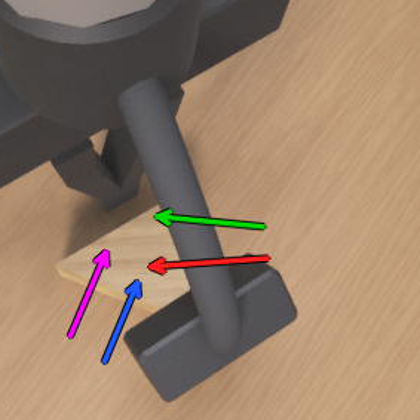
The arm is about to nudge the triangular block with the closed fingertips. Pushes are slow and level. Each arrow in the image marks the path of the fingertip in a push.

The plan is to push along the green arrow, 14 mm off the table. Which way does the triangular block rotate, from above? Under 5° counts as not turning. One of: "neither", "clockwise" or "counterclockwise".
counterclockwise
